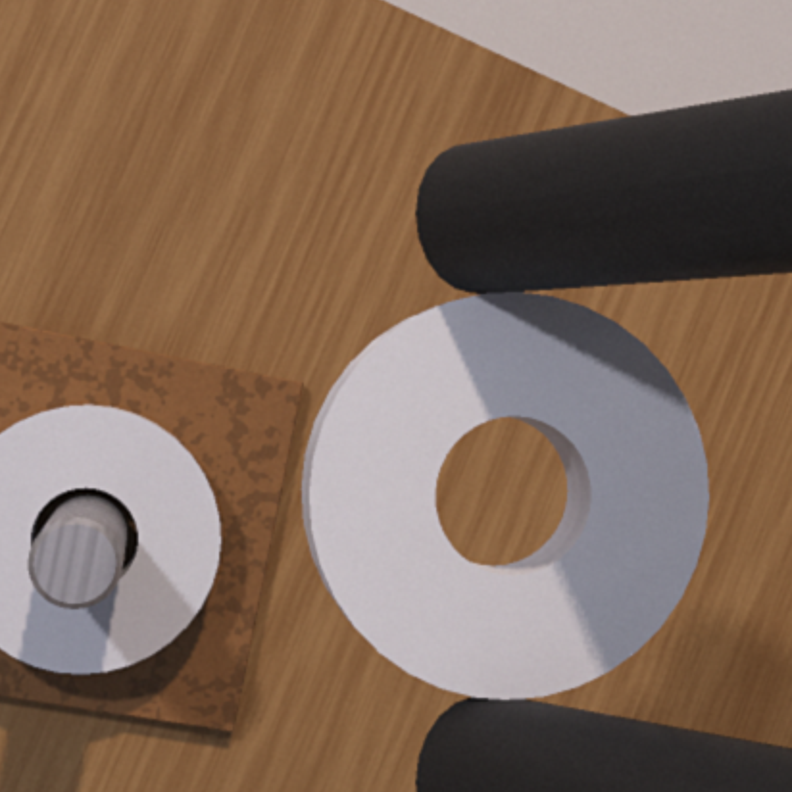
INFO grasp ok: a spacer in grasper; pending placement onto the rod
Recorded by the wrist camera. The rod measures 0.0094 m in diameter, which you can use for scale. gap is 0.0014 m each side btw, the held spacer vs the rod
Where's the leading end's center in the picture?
(494, 490)
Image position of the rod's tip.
(75, 563)
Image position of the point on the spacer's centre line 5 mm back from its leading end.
(506, 493)
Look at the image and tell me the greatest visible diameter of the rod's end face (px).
82 px
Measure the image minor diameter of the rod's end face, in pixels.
79 px
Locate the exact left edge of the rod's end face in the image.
(34, 564)
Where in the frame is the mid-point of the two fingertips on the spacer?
(469, 494)
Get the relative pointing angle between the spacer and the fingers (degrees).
31 degrees
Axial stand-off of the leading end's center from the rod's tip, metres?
Can't tell exactly from nearly end-on: about 0.038 to 0.058 m. A side view would settle it.
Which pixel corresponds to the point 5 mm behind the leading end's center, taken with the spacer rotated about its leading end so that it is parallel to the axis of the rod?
(506, 494)
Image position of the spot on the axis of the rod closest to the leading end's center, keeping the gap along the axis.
(50, 624)
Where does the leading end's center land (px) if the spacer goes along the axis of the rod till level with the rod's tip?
(414, 463)
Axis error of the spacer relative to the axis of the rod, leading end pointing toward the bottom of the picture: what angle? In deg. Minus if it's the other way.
1
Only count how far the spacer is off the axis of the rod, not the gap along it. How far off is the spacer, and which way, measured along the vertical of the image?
10 mm toward the top
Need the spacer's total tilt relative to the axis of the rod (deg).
1 degree
